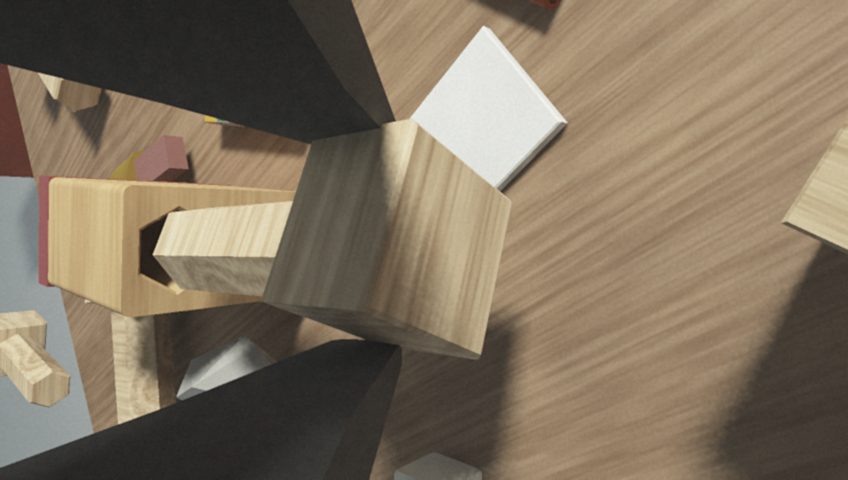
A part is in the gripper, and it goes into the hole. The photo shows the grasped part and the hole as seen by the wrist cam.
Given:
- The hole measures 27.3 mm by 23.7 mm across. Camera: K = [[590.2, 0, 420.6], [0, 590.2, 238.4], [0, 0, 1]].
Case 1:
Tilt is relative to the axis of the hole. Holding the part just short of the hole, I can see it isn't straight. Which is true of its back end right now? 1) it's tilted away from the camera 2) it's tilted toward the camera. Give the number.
2
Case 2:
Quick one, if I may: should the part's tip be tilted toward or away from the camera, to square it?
Toward
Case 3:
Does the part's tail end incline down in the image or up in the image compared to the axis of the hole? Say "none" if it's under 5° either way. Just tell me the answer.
up
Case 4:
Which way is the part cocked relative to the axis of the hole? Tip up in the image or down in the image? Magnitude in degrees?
down, 6°
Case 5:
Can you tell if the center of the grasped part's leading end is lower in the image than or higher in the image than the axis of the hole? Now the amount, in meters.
higher, 0.0020 m
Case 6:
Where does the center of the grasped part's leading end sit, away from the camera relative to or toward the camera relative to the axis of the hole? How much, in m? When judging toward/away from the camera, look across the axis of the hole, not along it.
toward, 0.0023 m
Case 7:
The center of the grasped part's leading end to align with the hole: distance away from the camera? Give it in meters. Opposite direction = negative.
0.0023
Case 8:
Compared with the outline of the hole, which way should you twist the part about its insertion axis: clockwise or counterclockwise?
Twist it counterclockwise.
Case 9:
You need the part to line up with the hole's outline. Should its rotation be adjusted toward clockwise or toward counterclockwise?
It should be adjusted toward counterclockwise.
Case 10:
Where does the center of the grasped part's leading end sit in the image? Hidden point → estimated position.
[193, 247]
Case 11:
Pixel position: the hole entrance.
[178, 250]
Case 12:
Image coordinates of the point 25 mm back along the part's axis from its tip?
[238, 247]
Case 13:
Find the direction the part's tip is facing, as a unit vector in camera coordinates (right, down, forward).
[-0.76, 0.01, 0.65]
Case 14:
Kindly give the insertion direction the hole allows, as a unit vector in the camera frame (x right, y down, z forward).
[-0.76, -0.10, 0.64]
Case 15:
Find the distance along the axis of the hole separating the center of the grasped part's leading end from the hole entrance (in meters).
0.0130 m
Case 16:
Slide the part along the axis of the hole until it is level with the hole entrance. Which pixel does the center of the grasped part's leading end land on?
[173, 243]
